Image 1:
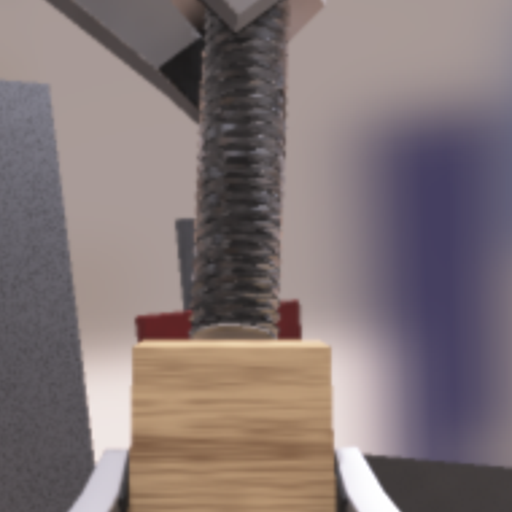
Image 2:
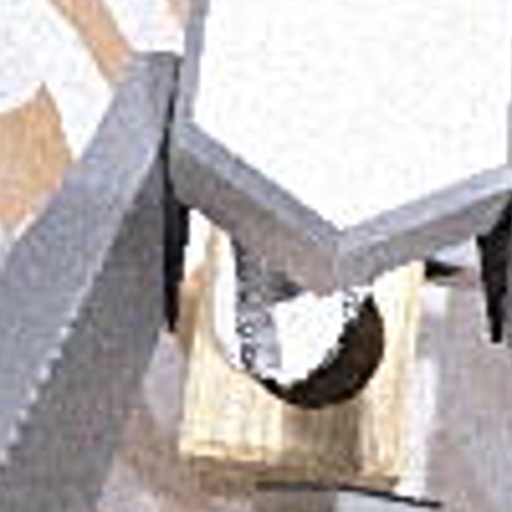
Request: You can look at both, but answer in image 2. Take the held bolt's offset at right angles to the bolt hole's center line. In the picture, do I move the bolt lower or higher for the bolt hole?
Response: Move it lower in the picture.
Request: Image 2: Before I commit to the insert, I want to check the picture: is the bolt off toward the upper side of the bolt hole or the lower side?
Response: It's off toward the upper side in the picture.
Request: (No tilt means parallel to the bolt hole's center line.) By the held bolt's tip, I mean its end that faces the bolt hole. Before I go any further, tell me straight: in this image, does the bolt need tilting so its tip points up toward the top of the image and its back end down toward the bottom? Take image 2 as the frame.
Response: Yes
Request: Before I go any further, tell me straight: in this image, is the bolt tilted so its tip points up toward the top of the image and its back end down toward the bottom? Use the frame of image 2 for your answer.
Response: No
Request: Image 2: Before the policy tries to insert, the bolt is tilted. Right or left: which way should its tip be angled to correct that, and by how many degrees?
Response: Right, 4 degrees
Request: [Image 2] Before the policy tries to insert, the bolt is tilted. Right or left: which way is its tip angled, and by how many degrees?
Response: Left, 4 degrees
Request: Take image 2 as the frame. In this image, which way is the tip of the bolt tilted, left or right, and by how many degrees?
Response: Left, 4 degrees
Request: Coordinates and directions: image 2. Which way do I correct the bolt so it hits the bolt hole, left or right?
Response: right
